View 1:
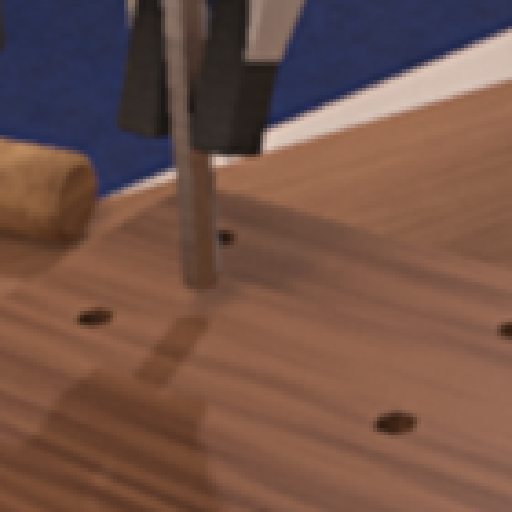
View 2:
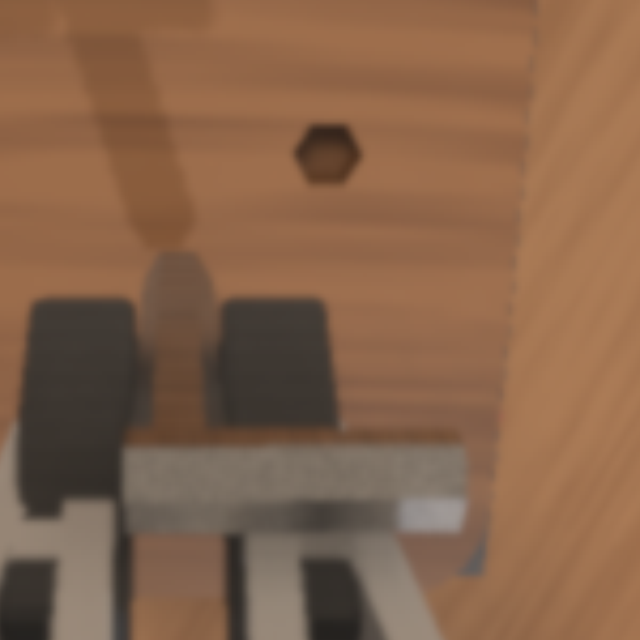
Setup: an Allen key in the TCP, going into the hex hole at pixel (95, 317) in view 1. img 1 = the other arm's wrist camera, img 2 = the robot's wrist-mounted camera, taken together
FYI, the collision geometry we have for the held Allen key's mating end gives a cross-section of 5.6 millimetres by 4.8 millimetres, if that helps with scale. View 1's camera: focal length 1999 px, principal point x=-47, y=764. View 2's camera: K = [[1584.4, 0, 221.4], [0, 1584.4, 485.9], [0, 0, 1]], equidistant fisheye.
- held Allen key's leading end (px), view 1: x=201, y=282
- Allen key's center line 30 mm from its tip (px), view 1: x=188, y=73
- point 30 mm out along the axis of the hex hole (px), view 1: x=71, y=114
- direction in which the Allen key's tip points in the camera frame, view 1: [0.14, 0.74, 0.66]
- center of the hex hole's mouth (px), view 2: x=328, y=154
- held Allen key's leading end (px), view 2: x=178, y=279
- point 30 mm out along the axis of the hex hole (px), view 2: x=380, y=237
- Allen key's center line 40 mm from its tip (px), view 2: x=178, y=461
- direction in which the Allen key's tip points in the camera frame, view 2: [-0.03, -0.37, 0.93]
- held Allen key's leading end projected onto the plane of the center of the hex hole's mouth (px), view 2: x=177, y=267
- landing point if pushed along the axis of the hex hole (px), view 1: x=203, y=308

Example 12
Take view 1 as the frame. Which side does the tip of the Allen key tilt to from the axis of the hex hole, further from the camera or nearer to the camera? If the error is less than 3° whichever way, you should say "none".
none

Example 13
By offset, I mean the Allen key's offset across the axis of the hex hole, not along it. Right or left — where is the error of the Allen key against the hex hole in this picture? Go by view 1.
Right

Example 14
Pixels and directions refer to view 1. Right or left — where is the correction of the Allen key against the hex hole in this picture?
Left

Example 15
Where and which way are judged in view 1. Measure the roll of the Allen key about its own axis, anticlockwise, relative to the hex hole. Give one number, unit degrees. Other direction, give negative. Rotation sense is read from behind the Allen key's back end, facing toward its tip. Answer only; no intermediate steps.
+2

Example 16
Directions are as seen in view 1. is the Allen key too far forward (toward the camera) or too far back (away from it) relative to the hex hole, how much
too far forward, 1.3 mm

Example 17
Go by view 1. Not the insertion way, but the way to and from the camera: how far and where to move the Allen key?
1.3 mm farther from the camera
